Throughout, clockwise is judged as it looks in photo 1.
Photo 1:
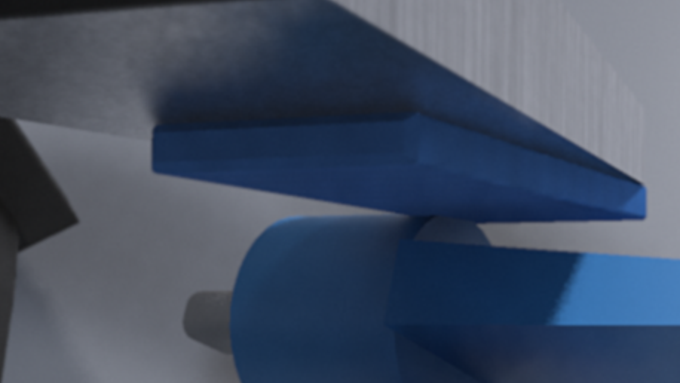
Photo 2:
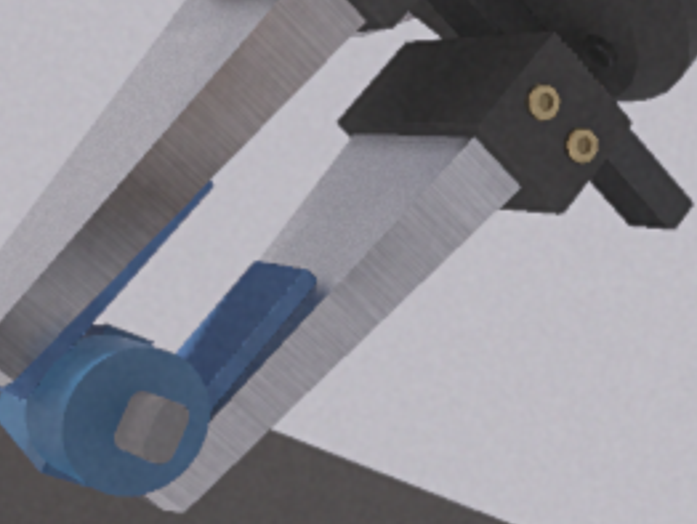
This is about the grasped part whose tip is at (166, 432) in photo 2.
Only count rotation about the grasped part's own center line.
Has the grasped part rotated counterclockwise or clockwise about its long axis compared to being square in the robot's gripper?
Clockwise

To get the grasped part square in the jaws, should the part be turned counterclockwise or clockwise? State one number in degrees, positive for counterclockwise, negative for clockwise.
18
